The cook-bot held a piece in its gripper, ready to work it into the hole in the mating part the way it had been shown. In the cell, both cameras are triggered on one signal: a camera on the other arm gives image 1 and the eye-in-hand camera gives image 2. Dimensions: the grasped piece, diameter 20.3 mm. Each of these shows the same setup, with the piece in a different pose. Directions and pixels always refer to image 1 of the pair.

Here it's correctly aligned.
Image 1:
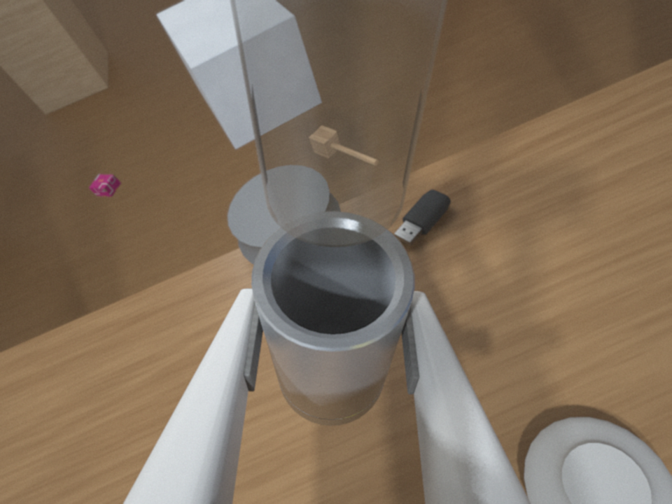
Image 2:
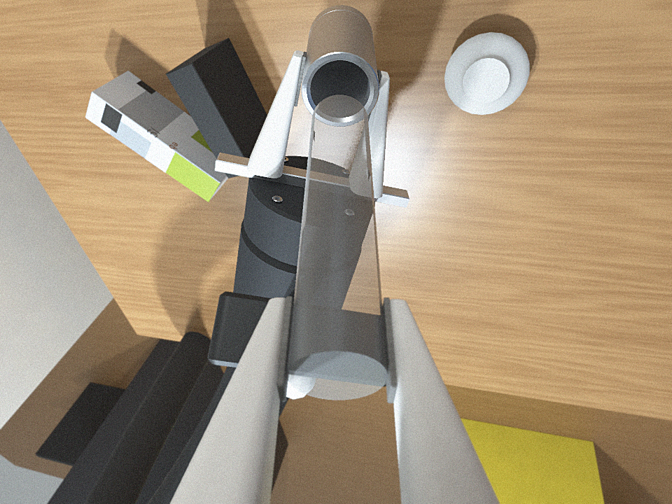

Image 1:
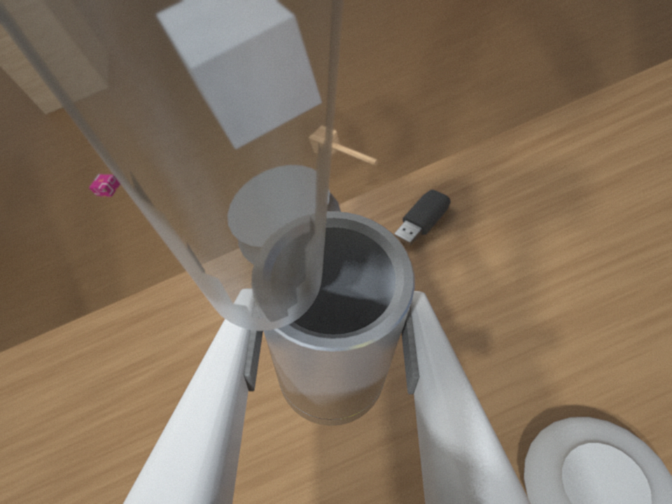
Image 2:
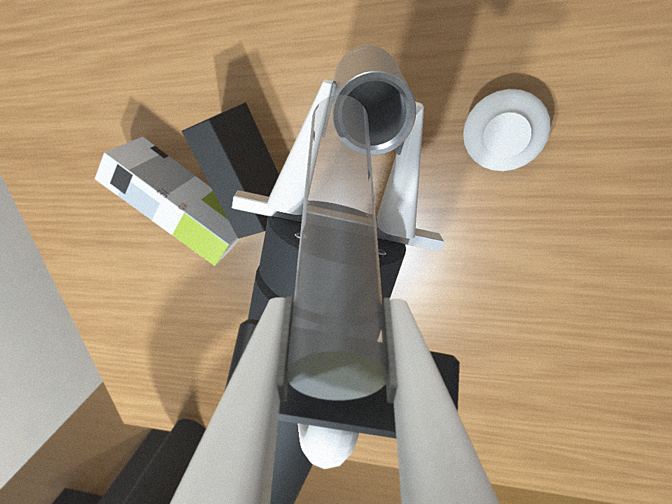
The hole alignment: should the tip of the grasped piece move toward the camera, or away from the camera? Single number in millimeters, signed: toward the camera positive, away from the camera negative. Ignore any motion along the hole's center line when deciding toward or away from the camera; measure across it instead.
-1.6
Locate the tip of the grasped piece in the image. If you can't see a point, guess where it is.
[264, 275]
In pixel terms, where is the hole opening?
[333, 272]

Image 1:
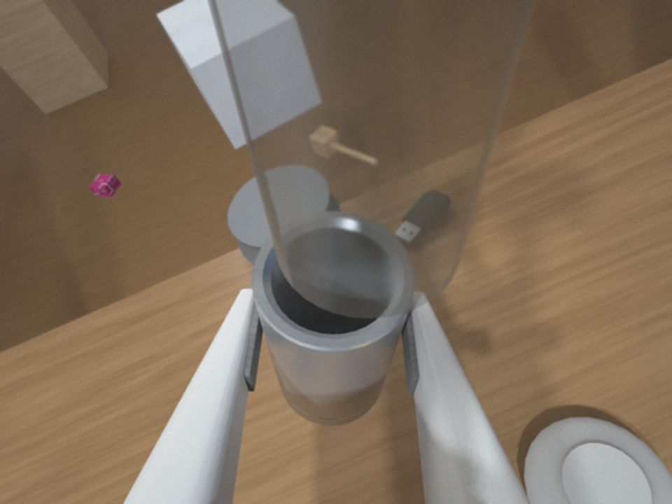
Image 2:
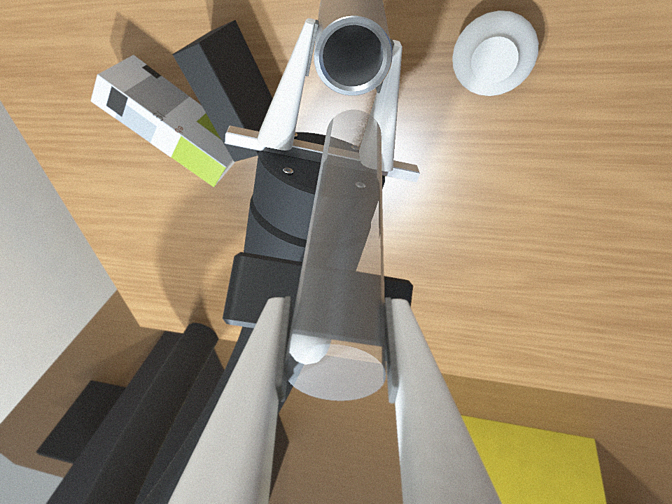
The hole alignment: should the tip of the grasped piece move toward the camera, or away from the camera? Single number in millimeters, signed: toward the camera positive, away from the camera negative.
-14.7
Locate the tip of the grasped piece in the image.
[367, 242]
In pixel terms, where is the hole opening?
[333, 272]

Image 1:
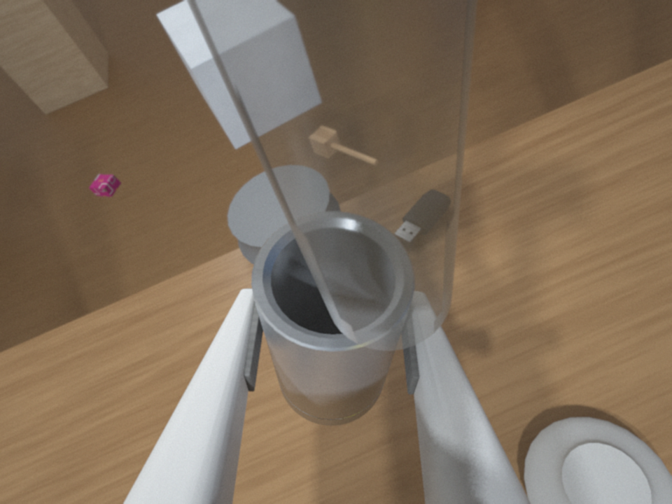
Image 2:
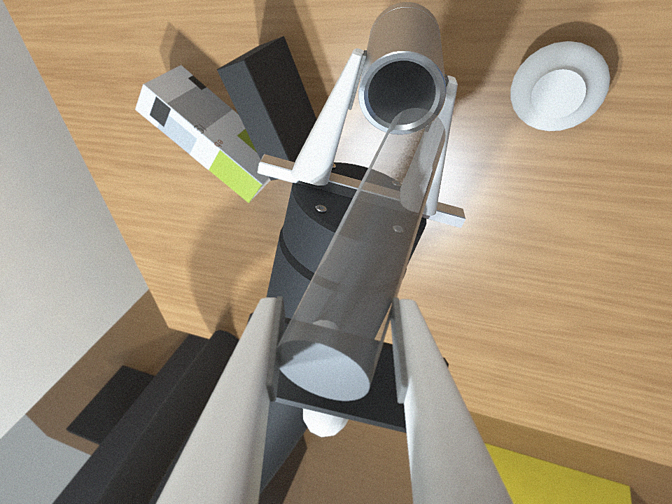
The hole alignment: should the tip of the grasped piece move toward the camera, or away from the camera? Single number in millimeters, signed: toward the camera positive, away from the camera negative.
-7.2
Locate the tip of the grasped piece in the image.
[388, 293]
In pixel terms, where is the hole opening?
[333, 272]

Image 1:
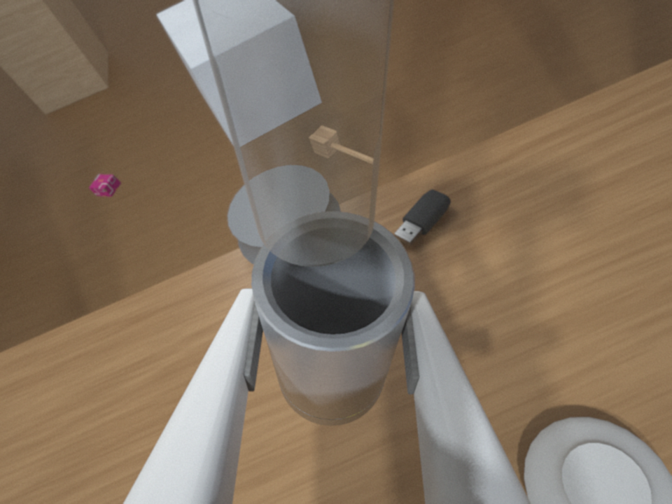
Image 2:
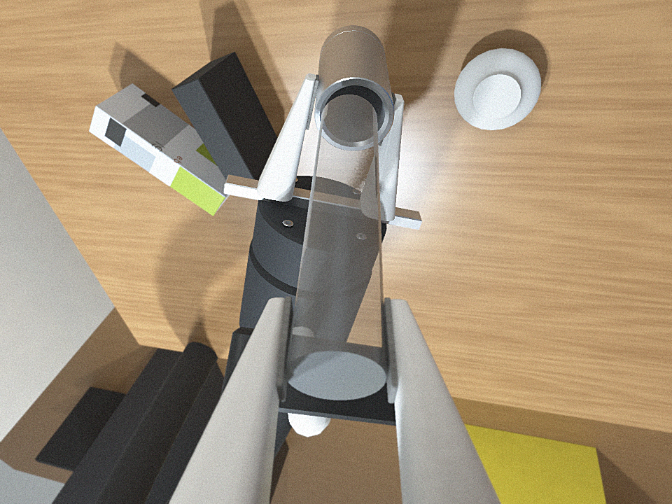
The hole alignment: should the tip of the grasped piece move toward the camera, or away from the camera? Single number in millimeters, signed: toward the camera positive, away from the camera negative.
4.2
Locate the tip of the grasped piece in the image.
[316, 220]
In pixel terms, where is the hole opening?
[333, 272]

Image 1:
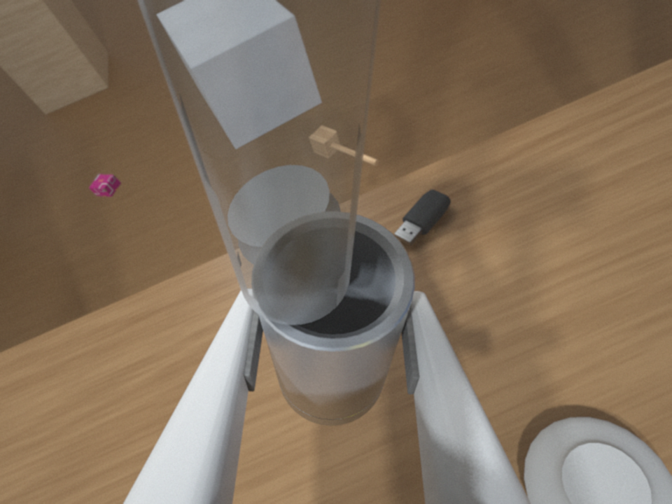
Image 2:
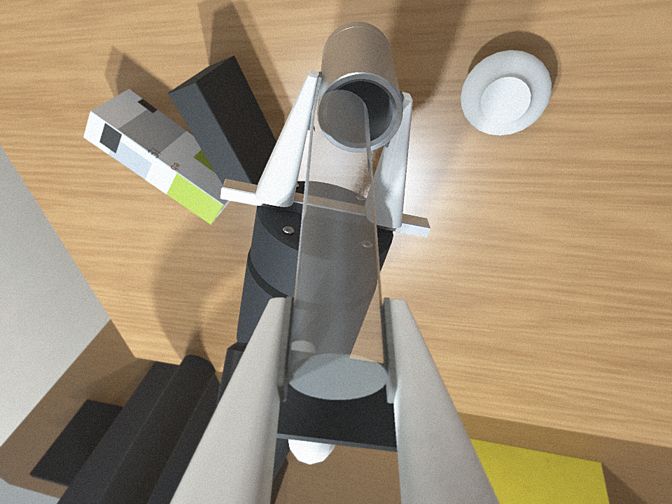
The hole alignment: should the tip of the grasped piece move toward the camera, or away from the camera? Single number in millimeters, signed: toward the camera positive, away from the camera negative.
-0.7
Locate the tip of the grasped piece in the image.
[295, 275]
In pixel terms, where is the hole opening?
[333, 272]
